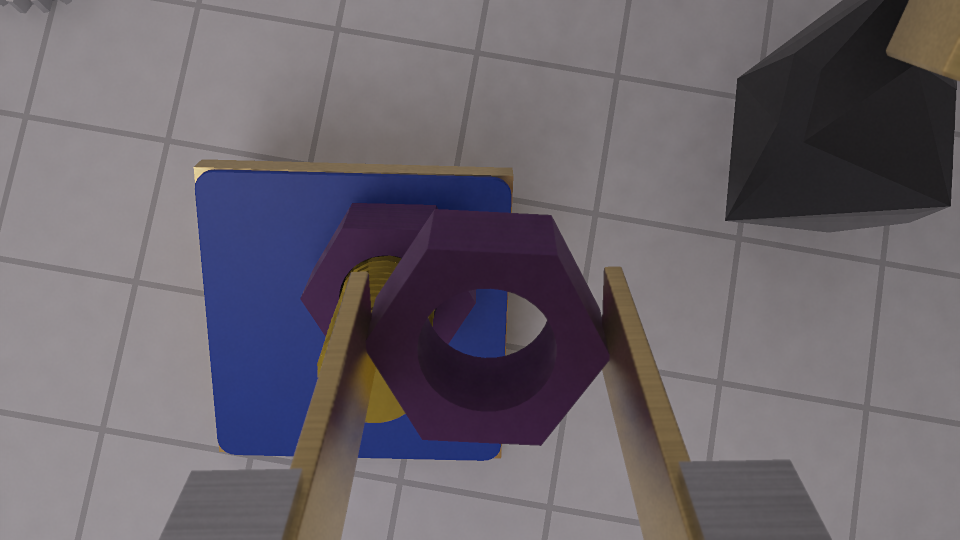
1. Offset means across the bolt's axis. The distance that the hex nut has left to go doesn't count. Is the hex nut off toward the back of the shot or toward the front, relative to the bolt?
Toward the front

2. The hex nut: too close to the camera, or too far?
Too close

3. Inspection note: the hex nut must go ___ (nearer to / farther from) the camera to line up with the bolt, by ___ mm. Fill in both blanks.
Farther from, 23.6 mm

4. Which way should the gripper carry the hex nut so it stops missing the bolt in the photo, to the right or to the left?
It should carry it to the left.
